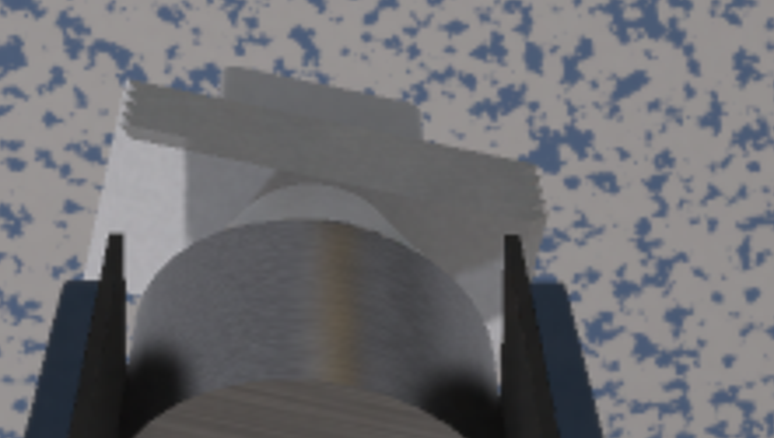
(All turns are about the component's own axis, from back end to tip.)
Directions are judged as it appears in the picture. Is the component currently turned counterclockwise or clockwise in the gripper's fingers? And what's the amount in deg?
12.4° clockwise
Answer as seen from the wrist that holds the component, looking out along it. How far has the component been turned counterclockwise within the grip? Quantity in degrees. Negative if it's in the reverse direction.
-12.4
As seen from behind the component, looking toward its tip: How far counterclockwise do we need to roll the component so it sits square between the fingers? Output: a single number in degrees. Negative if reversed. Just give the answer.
+12.4
